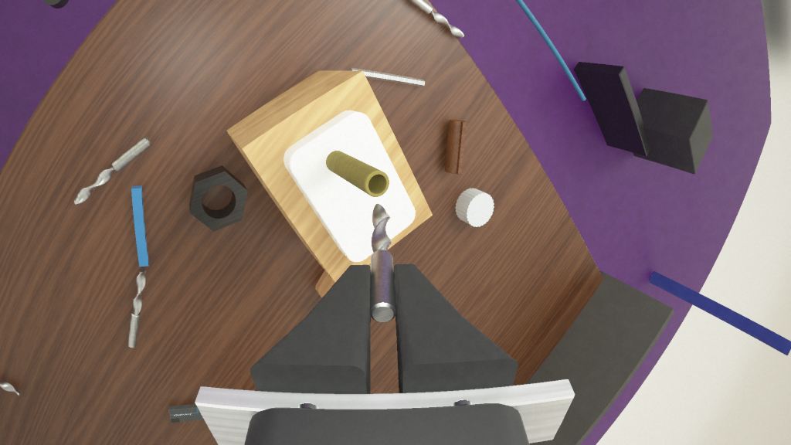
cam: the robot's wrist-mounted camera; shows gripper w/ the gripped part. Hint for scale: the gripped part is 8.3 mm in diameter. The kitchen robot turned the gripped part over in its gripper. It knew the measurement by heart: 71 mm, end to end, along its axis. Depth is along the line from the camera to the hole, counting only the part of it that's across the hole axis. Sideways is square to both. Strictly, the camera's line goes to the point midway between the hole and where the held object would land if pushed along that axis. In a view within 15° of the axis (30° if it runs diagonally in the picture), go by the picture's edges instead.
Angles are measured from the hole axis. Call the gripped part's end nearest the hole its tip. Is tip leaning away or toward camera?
away

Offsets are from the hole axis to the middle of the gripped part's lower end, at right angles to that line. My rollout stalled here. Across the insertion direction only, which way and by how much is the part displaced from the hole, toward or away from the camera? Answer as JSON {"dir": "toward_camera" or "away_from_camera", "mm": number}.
{"dir": "away_from_camera", "mm": 8.2}

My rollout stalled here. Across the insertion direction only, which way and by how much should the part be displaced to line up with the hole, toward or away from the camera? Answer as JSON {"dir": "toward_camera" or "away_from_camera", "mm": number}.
{"dir": "toward_camera", "mm": 8.2}

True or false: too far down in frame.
True

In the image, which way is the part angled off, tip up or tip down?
Tip up

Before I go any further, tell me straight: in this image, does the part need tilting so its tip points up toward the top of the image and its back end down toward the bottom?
No
